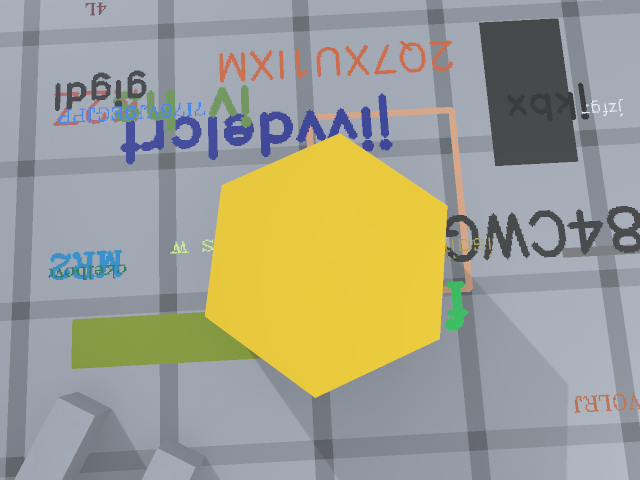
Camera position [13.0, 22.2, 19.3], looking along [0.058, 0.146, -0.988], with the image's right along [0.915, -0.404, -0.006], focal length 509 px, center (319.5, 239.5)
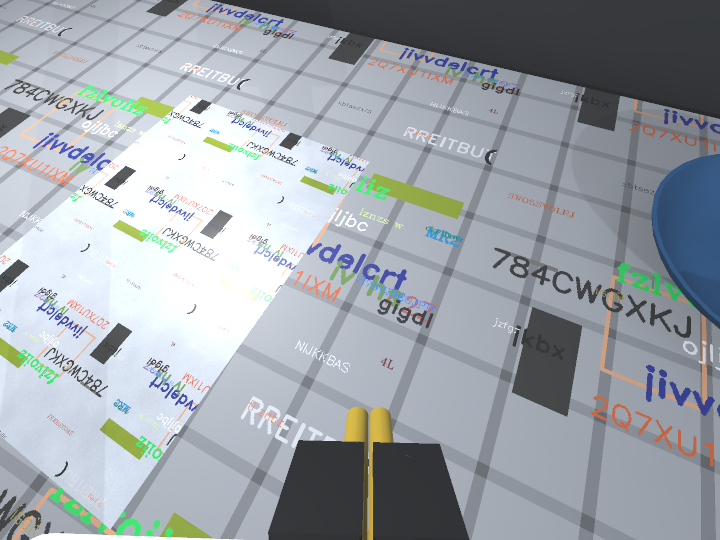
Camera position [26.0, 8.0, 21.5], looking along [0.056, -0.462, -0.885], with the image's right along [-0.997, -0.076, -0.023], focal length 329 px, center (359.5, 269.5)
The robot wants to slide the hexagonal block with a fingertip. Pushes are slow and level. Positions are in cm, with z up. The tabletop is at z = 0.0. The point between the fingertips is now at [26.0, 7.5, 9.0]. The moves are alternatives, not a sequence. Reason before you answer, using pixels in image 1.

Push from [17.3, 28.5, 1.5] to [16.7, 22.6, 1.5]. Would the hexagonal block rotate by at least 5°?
Center of mass: [327, 265]
Path: [361, 114] to [414, 265]
Looking along the push, its line passes 2.9 cm left of the center of mass.
Pushing on the left turns it clockwise.
Answer: Yes.

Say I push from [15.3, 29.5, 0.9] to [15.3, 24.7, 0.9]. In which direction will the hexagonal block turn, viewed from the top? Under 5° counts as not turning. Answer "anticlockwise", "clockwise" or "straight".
Center of mass: [327, 265]
Path: [298, 117] to [352, 231]
Looking along the push, its line passes 1.4 cm left of the center of mass.
Pushing on the left turns it clockwise.
Answer: clockwise

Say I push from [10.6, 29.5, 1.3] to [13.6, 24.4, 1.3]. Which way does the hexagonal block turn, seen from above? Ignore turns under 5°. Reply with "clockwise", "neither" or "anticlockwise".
Center of mass: [327, 265]
Path: [182, 163] to [313, 256]
The line of the push goes through the center of mass.
That leaves almost no lever to turn it.
Answer: neither

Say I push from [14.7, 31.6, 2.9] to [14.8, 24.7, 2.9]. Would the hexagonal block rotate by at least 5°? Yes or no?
Center of mass: [327, 265]
Path: [257, 48] to [342, 227]
Looking along the push, its line passes 0.9 cm left of the center of mass.
Pushing on the left turns it clockwise.
Answer: Yes
